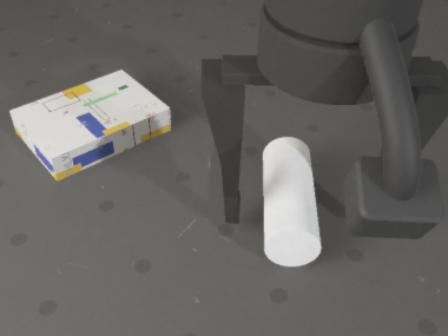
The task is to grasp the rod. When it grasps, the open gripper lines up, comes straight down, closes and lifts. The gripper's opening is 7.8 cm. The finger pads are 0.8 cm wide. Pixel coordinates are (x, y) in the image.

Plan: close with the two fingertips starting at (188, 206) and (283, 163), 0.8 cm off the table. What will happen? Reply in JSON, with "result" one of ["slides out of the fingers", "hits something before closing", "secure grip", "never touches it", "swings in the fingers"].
{"result": "hits something before closing"}
